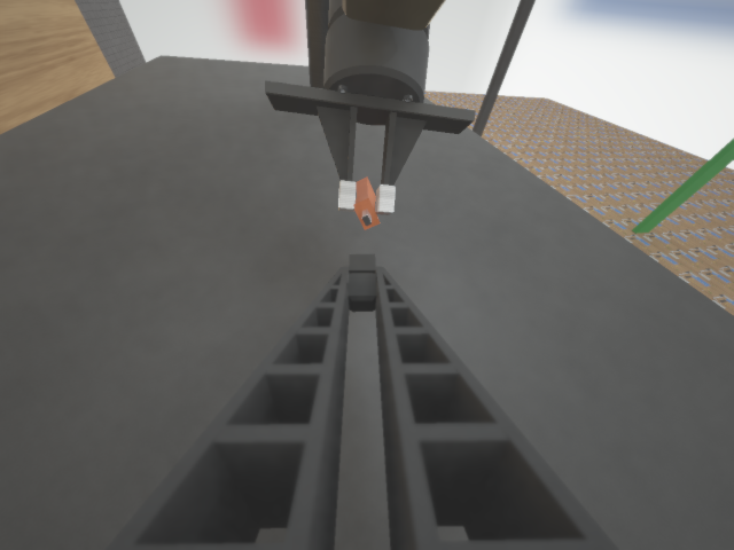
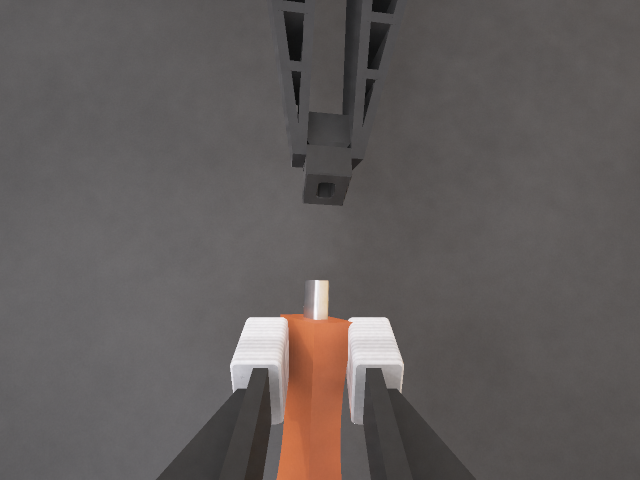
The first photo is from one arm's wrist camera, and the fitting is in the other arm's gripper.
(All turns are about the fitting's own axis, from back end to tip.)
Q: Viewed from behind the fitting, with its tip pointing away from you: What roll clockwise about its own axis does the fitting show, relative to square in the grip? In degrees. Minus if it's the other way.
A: +31
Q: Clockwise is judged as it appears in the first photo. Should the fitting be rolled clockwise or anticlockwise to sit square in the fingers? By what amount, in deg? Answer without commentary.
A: clockwise, 31 degrees
